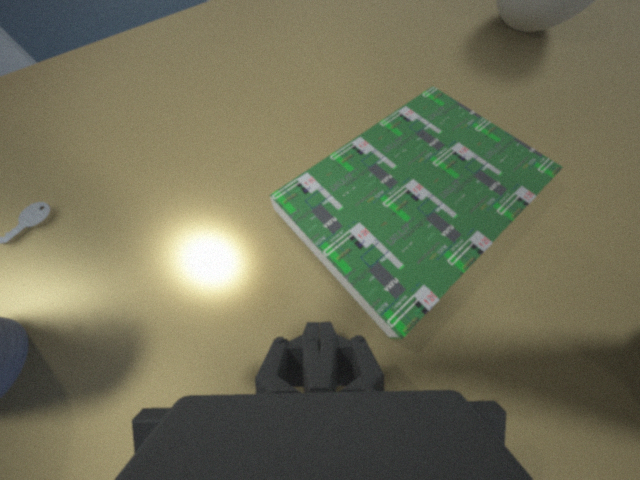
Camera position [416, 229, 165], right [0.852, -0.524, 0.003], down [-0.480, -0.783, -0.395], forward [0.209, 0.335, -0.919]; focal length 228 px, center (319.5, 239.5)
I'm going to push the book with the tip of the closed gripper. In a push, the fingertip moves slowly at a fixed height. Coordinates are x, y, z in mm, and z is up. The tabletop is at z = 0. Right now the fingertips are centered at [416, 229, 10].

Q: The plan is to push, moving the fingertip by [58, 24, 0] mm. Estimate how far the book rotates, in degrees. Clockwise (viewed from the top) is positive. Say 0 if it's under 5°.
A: 0

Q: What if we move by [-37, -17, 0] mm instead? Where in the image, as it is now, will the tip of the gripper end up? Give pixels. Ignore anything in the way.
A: [279, 403]

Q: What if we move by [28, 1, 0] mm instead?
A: [355, 312]
